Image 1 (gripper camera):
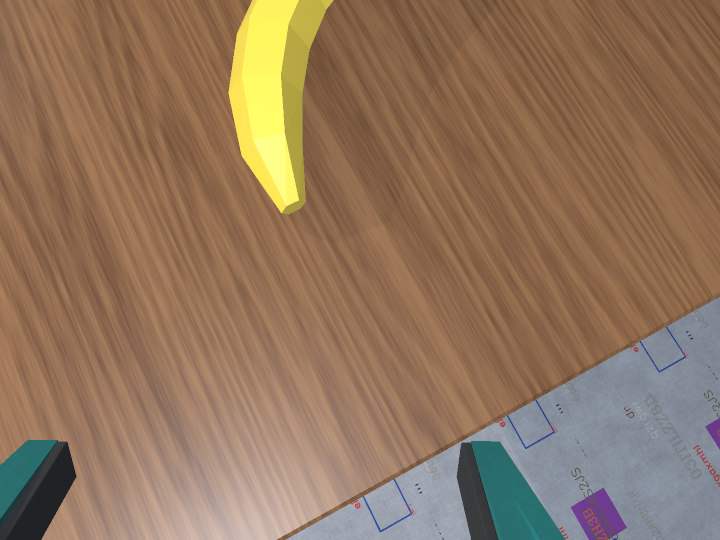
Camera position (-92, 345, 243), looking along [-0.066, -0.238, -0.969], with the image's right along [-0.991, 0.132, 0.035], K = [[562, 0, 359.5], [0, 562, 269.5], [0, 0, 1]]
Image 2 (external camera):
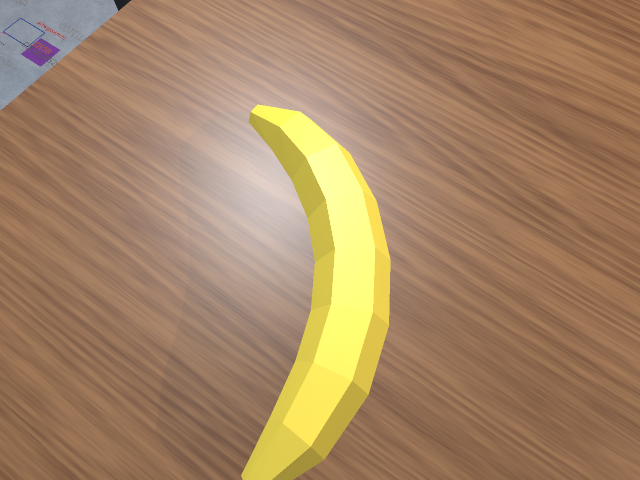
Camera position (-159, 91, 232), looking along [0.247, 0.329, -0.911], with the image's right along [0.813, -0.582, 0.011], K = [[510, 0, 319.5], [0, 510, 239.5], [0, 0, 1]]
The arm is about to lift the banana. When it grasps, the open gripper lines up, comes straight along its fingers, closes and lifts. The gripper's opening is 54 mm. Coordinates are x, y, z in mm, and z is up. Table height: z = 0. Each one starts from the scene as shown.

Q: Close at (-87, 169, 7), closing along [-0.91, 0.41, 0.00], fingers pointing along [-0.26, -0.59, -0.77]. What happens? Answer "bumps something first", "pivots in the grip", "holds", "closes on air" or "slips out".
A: holds

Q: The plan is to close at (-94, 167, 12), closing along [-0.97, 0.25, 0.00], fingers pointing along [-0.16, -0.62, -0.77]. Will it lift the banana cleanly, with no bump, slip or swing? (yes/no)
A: yes

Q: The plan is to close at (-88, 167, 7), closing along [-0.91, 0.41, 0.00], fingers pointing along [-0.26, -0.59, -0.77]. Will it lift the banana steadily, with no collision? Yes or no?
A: Yes

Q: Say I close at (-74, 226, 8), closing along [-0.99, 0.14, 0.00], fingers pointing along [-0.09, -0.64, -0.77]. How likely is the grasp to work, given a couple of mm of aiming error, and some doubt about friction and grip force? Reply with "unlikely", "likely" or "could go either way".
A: likely

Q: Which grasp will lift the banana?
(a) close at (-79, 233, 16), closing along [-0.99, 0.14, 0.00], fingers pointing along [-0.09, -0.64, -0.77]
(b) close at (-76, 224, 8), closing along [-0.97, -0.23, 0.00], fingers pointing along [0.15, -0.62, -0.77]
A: (b)

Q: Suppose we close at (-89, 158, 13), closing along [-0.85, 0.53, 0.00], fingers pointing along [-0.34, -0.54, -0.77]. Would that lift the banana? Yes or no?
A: Yes
